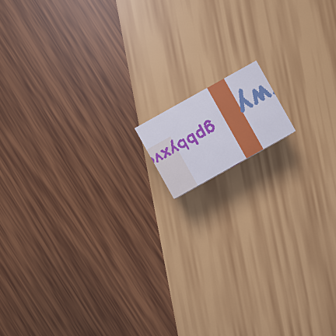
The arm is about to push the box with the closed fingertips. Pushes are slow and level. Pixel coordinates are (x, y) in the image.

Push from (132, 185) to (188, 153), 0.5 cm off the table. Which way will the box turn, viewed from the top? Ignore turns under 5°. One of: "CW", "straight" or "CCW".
straight
